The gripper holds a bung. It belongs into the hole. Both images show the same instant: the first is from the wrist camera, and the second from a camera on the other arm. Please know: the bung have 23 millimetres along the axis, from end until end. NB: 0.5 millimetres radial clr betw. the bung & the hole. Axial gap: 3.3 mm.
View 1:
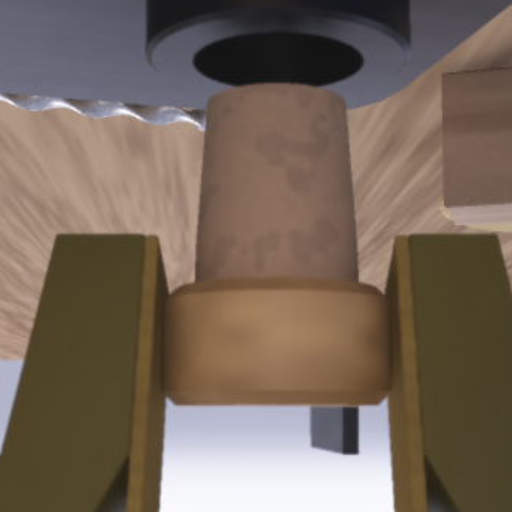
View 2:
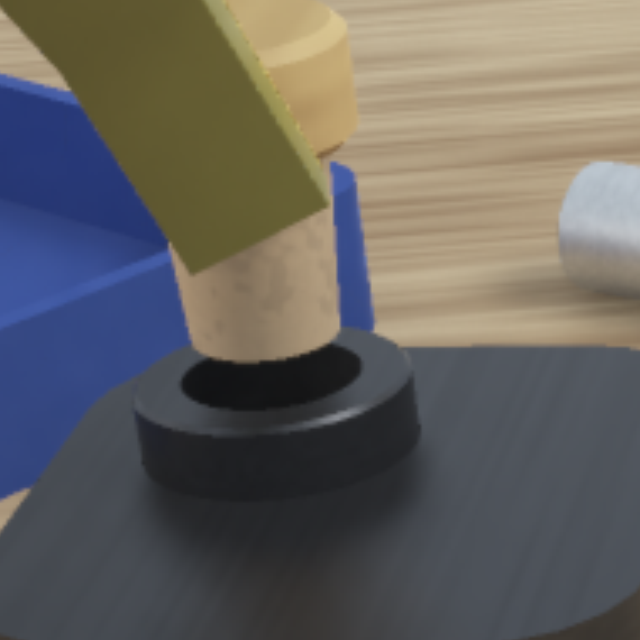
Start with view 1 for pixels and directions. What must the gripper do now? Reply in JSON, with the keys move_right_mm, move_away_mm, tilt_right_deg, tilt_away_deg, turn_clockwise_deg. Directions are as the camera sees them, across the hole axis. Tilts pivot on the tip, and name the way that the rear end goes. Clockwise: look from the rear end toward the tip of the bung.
{"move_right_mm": 0.1, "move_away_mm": 0.0, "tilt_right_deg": 0, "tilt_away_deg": 0, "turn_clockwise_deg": 0}
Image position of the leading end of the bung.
(276, 105)
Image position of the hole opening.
(278, 63)
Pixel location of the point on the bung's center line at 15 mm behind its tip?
(276, 296)
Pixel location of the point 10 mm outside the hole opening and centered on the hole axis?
(278, 188)
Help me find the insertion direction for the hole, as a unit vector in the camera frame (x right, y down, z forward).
[0.00, -0.99, 0.11]
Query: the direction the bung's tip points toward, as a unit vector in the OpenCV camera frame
[0.00, -0.99, 0.10]
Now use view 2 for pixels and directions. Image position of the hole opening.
(271, 374)
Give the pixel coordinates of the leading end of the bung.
(266, 333)
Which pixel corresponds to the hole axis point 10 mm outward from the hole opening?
(252, 247)
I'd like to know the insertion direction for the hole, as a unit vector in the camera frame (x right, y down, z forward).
[0.03, 0.87, 0.49]
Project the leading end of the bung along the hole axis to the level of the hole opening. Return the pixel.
(272, 375)
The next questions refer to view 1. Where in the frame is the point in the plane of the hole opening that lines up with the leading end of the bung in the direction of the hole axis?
(276, 63)
